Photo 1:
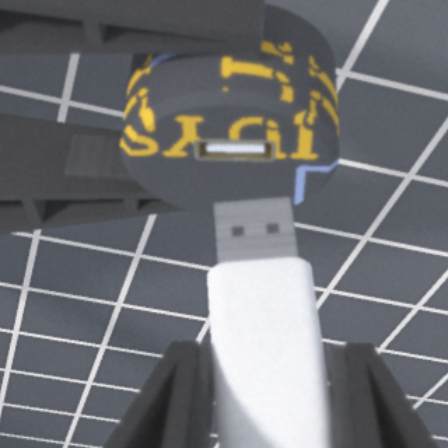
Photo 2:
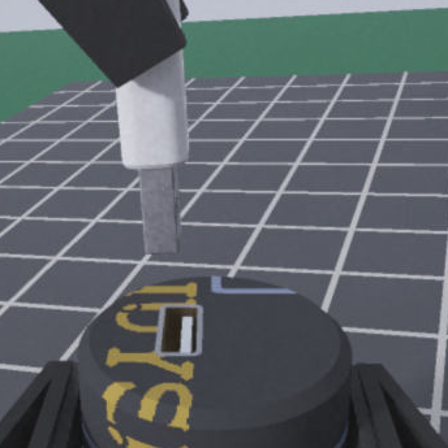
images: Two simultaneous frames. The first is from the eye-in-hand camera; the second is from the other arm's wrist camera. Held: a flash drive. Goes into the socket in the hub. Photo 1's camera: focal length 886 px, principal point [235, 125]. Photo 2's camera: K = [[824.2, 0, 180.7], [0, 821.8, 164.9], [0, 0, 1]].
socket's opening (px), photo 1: [235, 150]
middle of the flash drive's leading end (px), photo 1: [252, 207]
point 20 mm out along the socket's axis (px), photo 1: [230, 257]
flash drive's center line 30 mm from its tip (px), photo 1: [271, 389]
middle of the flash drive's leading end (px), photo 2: [164, 240]
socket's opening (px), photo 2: [180, 329]
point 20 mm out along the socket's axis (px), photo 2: [177, 196]
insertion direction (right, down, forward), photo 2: [0.01, 0.94, 0.33]
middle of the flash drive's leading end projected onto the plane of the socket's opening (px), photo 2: [166, 317]
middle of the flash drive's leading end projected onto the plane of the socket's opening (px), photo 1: [254, 143]
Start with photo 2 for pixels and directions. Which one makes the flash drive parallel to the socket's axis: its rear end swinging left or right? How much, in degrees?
right, 3°
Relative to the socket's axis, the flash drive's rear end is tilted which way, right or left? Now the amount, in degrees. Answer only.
left, 3°
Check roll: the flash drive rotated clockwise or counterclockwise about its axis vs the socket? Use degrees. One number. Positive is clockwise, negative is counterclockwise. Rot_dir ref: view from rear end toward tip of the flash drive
-1
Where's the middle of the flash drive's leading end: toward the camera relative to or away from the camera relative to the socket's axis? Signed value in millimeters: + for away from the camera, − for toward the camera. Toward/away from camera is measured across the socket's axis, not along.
3.3
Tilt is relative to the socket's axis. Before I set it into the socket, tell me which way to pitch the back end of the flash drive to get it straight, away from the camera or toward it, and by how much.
Toward the camera by 6°
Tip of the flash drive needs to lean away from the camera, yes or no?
Yes
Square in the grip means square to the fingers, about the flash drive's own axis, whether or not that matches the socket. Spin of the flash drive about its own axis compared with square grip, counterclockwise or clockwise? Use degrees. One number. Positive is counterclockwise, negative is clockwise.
0
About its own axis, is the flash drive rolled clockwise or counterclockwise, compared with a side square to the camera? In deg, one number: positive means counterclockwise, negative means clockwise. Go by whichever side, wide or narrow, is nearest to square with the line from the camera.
-4
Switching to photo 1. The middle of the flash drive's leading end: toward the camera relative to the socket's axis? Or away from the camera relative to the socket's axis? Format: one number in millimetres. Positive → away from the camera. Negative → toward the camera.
-2.2
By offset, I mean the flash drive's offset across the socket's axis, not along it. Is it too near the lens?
Yes
